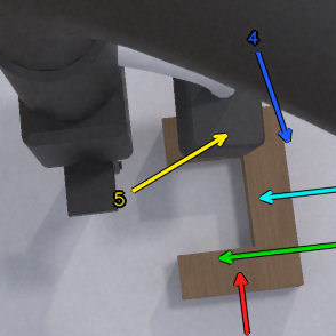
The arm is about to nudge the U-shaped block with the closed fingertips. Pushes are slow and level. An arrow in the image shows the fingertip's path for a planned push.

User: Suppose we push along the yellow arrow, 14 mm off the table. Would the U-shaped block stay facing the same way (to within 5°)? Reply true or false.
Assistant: false
